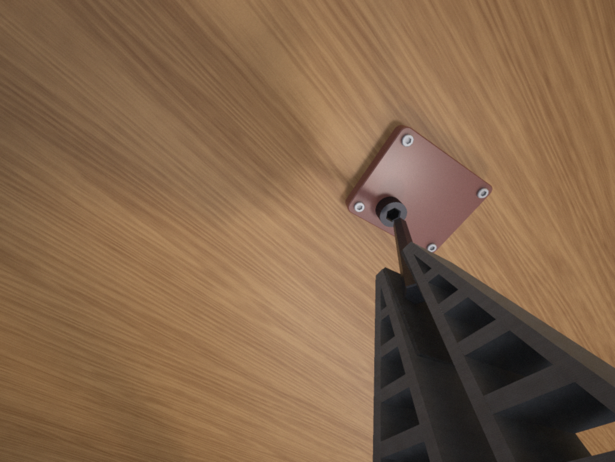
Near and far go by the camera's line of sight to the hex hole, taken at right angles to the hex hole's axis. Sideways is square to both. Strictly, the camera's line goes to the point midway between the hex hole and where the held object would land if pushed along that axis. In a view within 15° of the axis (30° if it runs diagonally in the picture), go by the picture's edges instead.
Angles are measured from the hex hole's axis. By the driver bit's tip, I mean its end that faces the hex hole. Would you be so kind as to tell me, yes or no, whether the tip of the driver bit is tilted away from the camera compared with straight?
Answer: Yes
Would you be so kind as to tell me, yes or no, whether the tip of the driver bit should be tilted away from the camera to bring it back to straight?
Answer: No
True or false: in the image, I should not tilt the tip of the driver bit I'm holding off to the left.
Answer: False
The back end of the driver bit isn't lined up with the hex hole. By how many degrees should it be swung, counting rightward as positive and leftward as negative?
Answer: +6°
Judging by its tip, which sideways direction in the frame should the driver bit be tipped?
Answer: Left
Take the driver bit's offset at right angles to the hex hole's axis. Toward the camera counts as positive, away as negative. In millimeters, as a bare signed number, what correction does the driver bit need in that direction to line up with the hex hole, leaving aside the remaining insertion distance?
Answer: -2
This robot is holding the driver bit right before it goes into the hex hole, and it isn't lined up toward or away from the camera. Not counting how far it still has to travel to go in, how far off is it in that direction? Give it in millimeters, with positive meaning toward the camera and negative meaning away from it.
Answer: +2 mm
